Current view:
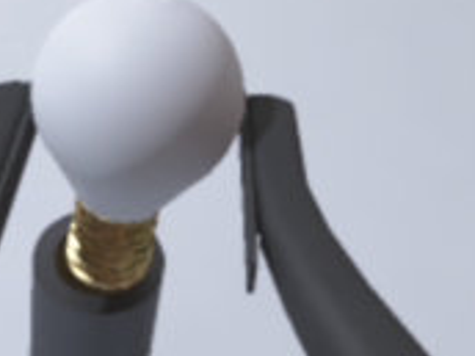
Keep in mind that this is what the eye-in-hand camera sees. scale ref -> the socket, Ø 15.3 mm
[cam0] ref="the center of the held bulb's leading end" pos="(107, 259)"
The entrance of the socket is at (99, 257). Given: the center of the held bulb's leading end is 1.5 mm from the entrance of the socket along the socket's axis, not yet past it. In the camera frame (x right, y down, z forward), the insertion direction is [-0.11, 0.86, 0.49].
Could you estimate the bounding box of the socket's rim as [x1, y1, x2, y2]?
[53, 223, 144, 295]
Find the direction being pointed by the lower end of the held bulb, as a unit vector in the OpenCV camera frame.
[-0.17, 0.90, 0.40]
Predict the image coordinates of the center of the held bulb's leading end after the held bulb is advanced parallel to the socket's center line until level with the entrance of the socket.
(107, 265)
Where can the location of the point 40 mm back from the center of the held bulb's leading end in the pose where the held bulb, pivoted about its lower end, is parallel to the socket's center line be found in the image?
(128, 55)
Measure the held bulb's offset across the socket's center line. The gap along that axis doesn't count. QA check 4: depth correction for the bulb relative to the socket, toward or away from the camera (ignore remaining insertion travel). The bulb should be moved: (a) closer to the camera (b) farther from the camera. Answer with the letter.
b
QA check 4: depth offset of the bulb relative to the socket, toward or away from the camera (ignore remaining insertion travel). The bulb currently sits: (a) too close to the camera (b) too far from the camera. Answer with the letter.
a
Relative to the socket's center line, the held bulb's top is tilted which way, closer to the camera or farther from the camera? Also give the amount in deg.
farther, 6°
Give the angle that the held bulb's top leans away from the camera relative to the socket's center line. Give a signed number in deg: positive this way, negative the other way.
6
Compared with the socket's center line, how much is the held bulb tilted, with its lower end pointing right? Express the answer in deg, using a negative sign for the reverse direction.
-4
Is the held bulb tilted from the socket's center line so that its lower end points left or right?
left
